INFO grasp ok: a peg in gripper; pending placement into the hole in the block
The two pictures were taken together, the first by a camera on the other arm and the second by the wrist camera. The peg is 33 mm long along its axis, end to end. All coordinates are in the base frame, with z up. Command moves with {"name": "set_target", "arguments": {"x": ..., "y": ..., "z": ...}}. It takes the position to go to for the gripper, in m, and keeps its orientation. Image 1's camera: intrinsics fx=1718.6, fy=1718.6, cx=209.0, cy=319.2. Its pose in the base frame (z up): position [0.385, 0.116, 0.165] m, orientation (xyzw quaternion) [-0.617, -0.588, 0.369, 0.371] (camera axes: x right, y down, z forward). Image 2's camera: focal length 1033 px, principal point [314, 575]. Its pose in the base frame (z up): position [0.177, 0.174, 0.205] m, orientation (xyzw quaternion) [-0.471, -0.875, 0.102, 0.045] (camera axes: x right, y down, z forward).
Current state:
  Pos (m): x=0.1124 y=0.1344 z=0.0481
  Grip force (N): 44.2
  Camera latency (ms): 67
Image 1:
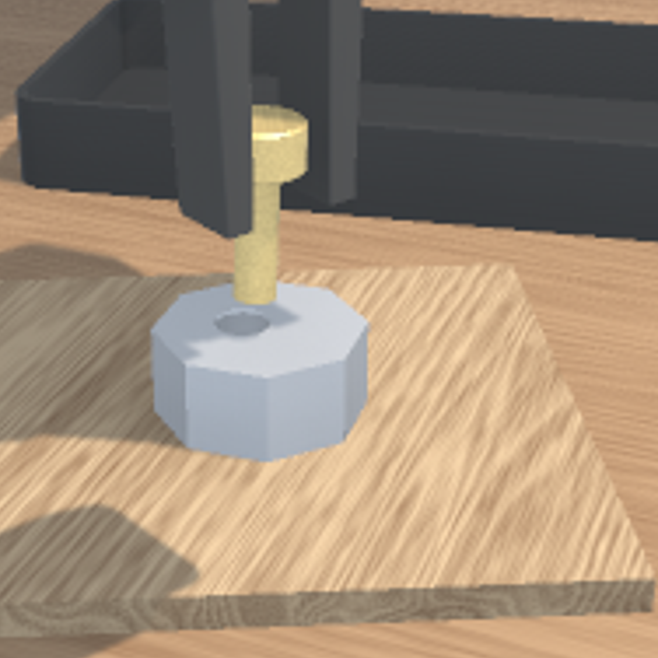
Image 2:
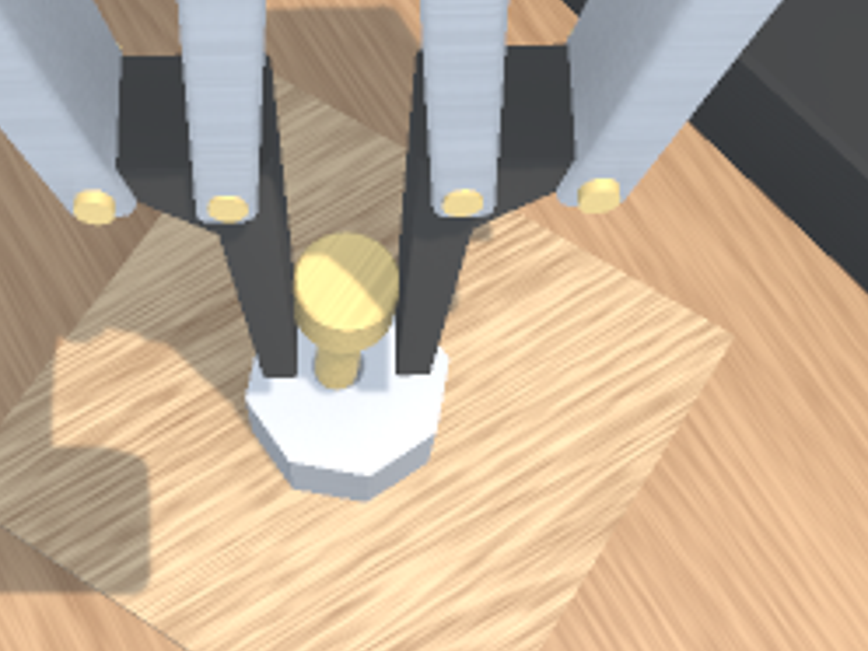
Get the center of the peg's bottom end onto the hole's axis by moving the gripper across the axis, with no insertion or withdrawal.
{"name": "set_target", "arguments": {"x": 0.1086, "y": 0.1324, "z": 0.0481}}

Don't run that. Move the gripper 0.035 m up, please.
{"name": "set_target", "arguments": {"x": 0.1124, "y": 0.1344, "z": 0.0831}}

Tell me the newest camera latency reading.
67 ms
